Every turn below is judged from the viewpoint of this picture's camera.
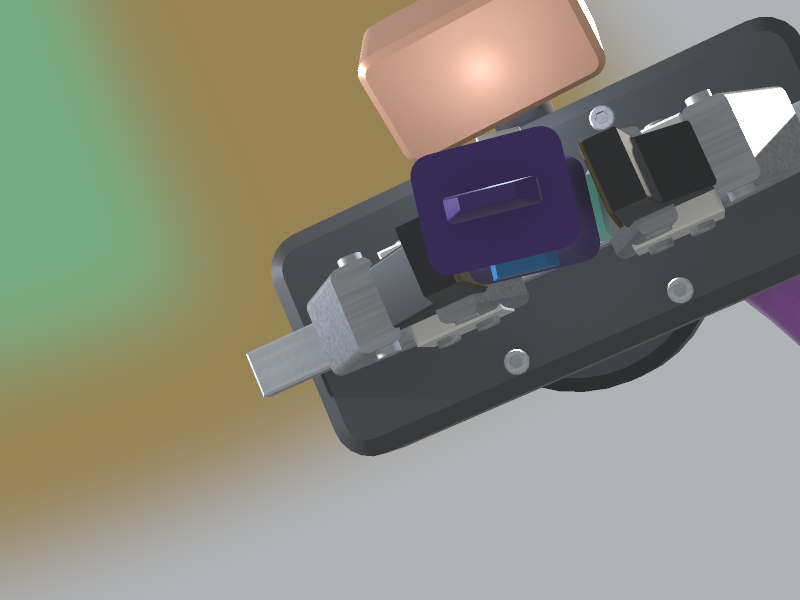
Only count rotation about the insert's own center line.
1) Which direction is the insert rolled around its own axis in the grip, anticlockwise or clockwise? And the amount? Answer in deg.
clockwise, 11°
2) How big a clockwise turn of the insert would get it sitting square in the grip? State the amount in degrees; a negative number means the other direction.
-11
